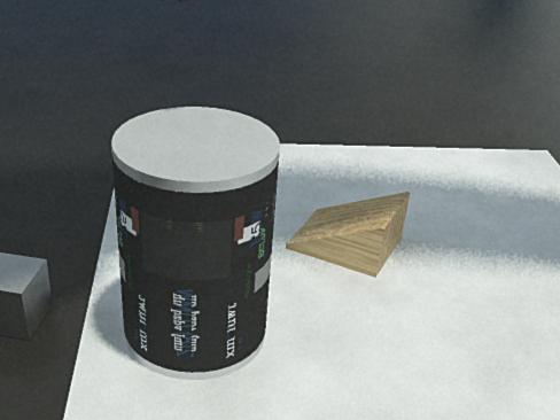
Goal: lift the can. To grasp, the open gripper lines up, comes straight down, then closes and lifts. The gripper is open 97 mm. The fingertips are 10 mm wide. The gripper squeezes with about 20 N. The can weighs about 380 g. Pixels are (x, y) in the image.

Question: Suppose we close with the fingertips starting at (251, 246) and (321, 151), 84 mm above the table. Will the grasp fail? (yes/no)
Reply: yes
